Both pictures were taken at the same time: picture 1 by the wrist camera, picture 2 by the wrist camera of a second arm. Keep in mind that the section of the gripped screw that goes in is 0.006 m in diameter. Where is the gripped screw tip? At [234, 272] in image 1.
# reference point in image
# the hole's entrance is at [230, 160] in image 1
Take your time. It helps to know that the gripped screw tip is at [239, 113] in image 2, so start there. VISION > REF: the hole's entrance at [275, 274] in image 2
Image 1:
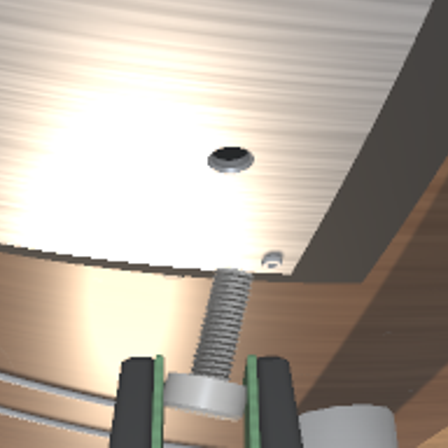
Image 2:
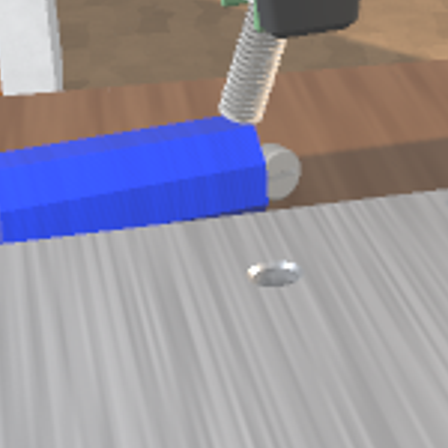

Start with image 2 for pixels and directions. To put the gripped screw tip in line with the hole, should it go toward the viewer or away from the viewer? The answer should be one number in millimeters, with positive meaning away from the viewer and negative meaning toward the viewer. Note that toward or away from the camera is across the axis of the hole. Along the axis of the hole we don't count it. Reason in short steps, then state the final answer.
Image 2: tip at [239, 113], hole at [275, 274]
Image 1: tip at [234, 272], hole at [230, 160]
Let g be the gap along the axis, d the offset away from image 2's camera, and s the offset to the right in image 2
s ≈ -3.5 mm
In image 2 it looks 21.2 mm out along the axis: 0.9 g + 0.45 d = 21.2
In image 1 it looks -0.1 mm across the axis (right is positive): 0.92 d - 0.39 s = -0.1
Solving: g = 24.4 mm, d = -1.6 mm
Final answer: +1.6
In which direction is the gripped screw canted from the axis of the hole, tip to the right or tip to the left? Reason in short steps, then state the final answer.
Tip at [239, 113]
10 mm back along its center line: [260, 46]
If it were straight, that would be at [235, 40]
The difference has a component of 24.9 px to the right
At about 7.84 px/mm, that's 24.9 / 7.84 = 3.2 mm
Its tail end leans asin(3.2 / 10) = 19° that way, so its tip points to the left
Final answer: Left
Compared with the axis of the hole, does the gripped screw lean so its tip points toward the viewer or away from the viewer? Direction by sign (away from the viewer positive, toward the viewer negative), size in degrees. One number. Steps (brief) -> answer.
If it were straight, the gripped screw would be seen about 70° from end-on
It's seen about 64° from end-on
Its tail end leans 70 - 64 = 6° toward the viewer, so its tip points away from the viewer
Final answer: +6
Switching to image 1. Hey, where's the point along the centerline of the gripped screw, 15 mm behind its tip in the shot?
[212, 366]
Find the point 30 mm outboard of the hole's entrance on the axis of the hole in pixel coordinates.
[236, 315]
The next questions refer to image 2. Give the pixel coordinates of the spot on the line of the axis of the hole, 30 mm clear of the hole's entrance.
[264, 68]
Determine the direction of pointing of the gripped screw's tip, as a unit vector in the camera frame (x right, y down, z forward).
[-0.30, 0.82, 0.48]
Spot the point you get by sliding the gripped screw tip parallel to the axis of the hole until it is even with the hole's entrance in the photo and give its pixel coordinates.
[249, 280]
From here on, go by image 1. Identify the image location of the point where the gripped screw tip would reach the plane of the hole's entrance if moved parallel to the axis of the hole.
[229, 147]
